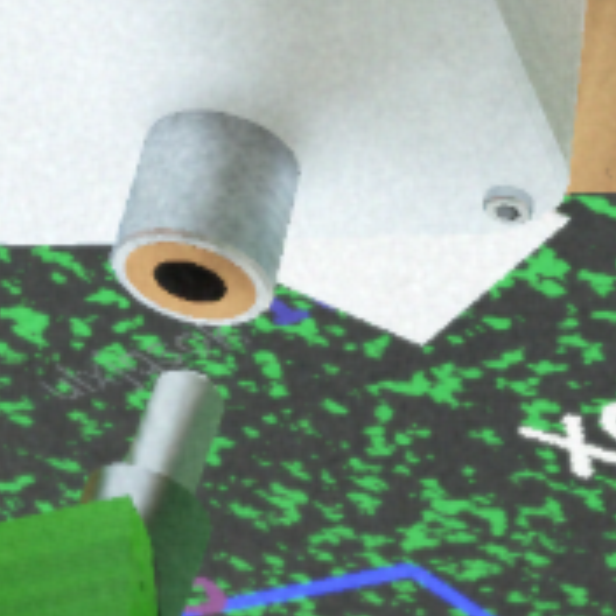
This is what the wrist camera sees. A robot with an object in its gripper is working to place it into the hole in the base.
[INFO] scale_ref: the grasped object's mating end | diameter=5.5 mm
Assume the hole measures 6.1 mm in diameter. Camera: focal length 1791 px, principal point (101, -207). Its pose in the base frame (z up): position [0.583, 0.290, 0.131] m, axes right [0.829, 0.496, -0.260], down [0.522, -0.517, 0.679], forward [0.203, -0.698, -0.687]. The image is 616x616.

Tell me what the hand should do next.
Swing the object's back end 6 degrees right and 9 degrees away from the camera, pivoting on its tip. Move the object 2.3 mm left and 1.8 mm away from the camera. Then slide it straight in.
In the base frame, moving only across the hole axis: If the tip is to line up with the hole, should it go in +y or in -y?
-y
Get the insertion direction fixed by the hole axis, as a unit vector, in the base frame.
[0.00, 0.00, -1.00]
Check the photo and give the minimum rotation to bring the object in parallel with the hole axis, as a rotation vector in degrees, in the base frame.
[6, 9, 0]
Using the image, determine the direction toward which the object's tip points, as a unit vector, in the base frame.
[0.16, -0.10, -0.98]
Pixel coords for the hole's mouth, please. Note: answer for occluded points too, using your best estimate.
(189, 281)
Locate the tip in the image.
(193, 387)
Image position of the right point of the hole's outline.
(226, 291)
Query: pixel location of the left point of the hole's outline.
(153, 270)
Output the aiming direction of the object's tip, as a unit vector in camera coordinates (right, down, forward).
[0.34, -0.53, 0.78]
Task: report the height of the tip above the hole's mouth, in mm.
9.6 mm
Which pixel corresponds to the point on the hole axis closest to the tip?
(161, 389)
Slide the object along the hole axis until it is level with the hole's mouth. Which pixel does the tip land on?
(220, 277)
